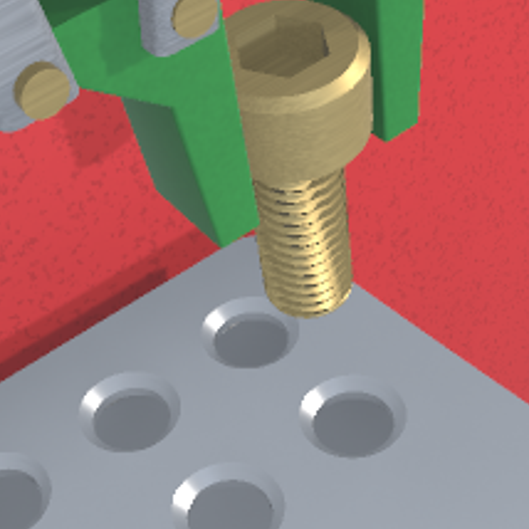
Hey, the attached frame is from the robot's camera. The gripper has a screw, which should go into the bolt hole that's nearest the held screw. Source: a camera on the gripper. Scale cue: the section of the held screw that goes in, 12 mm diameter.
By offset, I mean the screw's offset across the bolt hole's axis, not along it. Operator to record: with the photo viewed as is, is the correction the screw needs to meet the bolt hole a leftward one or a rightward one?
Rightward
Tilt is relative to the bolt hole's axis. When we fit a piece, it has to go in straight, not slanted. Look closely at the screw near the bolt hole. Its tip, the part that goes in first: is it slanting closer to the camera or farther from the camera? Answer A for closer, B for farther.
B
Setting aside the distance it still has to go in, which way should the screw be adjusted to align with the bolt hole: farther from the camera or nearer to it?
Farther
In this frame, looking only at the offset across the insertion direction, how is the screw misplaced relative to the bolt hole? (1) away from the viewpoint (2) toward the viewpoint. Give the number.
2
